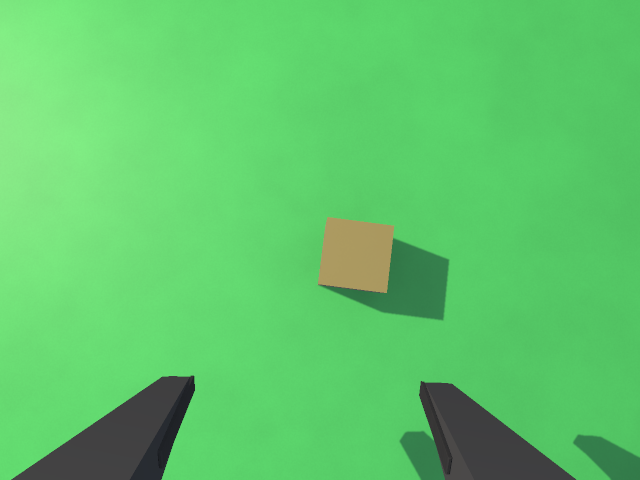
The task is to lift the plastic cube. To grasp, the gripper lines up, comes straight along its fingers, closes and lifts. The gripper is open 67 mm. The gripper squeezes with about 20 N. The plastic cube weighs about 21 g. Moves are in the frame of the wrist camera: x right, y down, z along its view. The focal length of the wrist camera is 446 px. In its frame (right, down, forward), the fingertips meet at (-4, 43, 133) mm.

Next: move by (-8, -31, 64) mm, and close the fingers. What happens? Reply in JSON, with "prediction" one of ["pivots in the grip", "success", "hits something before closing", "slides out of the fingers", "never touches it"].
{"prediction": "hits something before closing"}

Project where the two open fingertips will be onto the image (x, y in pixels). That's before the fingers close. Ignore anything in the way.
(217, 266) and (369, 270)
